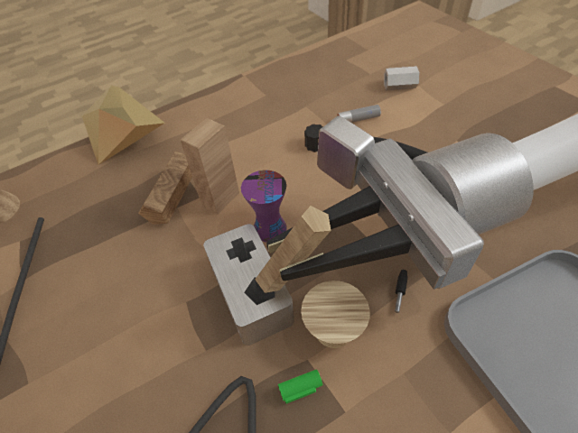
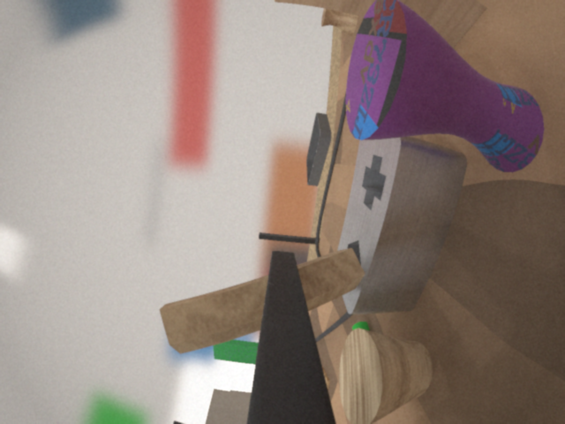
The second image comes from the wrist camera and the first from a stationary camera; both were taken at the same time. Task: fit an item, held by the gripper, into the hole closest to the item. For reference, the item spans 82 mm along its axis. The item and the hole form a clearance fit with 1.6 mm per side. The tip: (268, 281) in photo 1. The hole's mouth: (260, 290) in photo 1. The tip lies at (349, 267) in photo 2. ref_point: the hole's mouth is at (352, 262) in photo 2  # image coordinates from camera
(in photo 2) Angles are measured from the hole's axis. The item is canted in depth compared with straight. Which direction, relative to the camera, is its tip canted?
Away from the camera
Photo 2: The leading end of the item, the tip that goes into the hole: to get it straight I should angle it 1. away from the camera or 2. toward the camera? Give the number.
2
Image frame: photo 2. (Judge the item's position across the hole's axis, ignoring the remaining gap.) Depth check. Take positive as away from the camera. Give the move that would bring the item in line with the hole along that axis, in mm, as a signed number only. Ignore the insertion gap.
+7.7
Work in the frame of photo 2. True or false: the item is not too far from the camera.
True
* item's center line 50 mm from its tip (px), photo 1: (295, 246)
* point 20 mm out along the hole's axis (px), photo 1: (257, 277)
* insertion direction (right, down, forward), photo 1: [0.05, 0.62, 0.78]
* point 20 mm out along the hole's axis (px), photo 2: (314, 260)
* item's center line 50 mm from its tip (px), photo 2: (247, 306)
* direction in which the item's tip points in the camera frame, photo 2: [0.90, -0.22, 0.38]
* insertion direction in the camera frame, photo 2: [0.99, 0.10, 0.04]
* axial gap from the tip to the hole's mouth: 4.4 mm
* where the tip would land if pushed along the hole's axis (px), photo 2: (357, 267)
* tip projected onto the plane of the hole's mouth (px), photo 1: (268, 284)
